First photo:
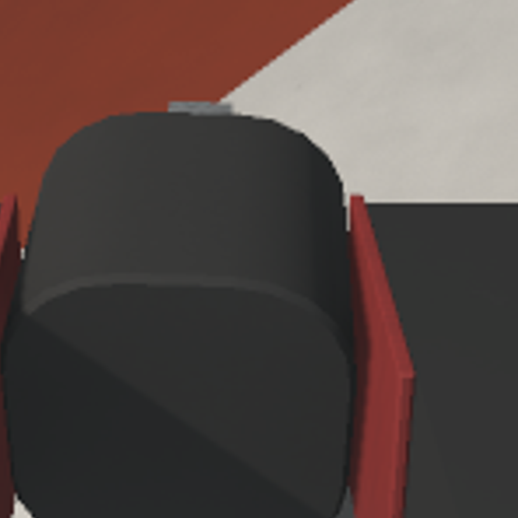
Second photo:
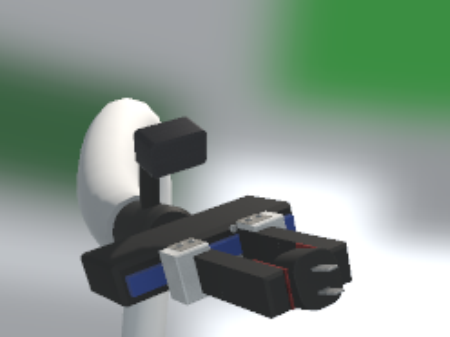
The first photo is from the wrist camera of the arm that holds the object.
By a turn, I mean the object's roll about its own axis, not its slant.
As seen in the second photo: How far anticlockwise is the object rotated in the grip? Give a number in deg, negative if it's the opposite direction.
0
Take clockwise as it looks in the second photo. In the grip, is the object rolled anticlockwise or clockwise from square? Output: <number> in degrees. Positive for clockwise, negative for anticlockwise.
0
